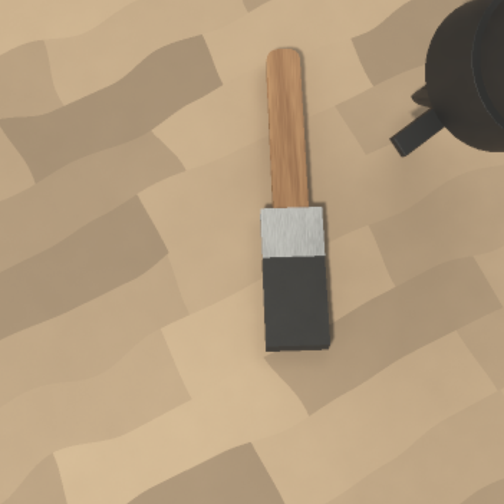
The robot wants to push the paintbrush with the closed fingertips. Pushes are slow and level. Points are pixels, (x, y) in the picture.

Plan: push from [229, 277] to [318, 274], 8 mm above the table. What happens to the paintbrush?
It slides, and turns counterclockwise by about 20° (seen from above).
